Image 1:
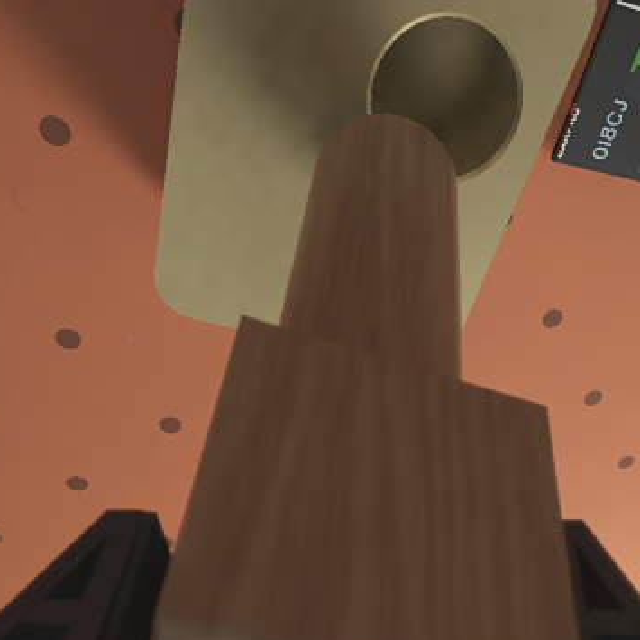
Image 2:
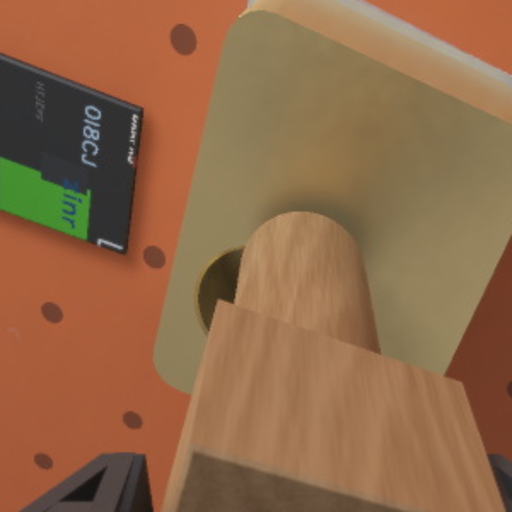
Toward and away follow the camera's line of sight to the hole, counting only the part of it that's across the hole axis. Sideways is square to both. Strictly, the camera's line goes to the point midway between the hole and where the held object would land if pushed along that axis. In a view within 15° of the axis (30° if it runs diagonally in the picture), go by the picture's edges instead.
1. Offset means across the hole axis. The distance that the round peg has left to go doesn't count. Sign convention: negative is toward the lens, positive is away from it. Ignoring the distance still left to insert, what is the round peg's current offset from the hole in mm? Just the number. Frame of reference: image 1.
7.7
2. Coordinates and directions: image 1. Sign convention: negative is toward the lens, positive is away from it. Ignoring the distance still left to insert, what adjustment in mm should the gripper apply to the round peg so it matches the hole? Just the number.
-7.7
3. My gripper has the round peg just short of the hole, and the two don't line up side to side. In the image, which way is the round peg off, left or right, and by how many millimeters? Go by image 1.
Left, 12.9 mm
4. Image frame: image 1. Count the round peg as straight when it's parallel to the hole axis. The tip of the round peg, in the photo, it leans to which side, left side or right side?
right
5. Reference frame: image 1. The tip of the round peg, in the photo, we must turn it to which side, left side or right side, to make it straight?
left
